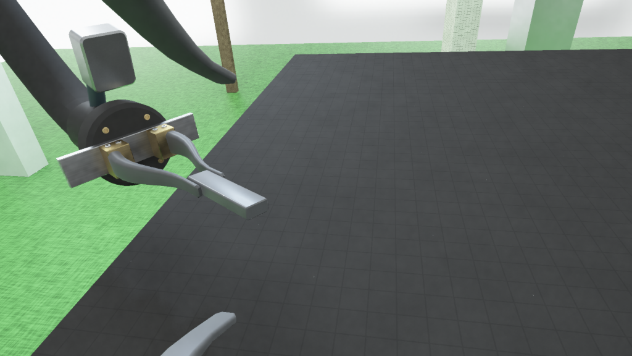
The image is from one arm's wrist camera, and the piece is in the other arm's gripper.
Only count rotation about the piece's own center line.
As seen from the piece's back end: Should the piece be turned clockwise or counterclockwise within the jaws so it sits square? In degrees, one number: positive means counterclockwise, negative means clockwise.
-5

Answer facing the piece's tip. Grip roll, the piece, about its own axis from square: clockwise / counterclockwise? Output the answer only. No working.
Clockwise
